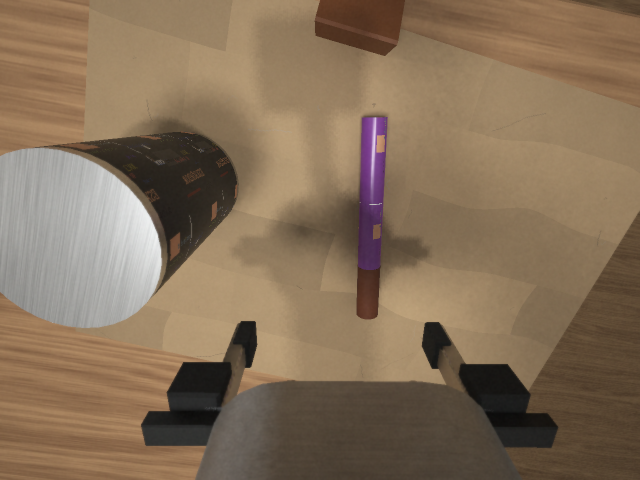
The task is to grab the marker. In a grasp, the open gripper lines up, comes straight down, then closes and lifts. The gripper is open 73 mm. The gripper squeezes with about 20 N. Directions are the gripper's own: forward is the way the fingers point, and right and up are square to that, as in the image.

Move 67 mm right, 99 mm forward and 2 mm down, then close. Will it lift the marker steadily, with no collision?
No
